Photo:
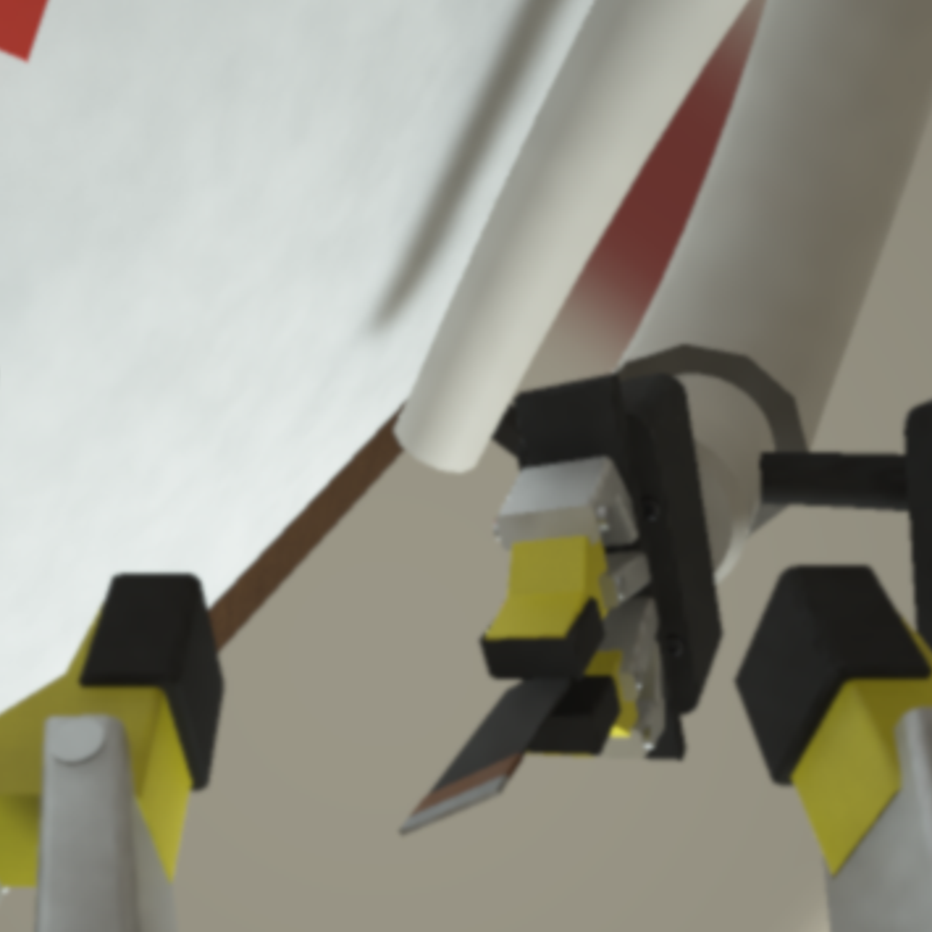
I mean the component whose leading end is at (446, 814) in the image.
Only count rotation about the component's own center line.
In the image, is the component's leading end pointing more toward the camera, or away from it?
Toward
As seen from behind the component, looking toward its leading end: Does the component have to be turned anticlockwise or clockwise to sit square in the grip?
Anticlockwise
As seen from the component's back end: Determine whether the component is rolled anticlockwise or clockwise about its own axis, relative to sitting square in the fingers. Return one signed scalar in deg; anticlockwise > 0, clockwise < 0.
-27
